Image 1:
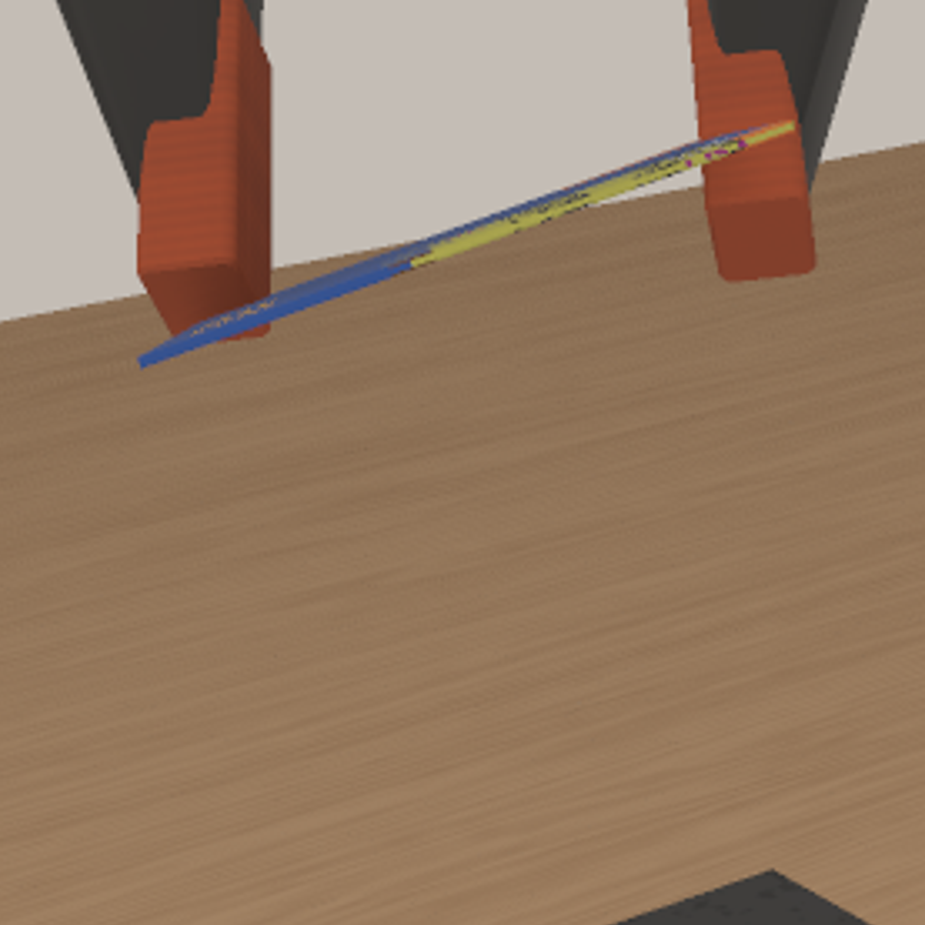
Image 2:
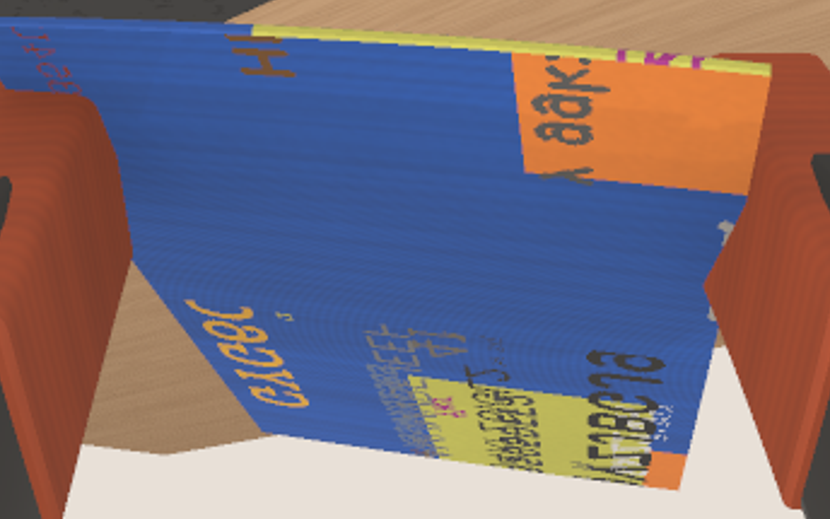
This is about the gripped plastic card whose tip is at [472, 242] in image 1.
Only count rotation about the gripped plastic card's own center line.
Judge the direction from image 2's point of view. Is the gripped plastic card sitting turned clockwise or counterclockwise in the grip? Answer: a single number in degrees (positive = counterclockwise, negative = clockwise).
-13
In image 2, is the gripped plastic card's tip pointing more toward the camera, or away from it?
Away
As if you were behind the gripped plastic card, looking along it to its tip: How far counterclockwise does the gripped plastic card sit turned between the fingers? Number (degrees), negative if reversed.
-13
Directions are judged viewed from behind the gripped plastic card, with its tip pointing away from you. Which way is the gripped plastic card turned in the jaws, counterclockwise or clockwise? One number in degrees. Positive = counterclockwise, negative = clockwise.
-13
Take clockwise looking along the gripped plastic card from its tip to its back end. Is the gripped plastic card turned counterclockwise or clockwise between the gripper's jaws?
Counterclockwise
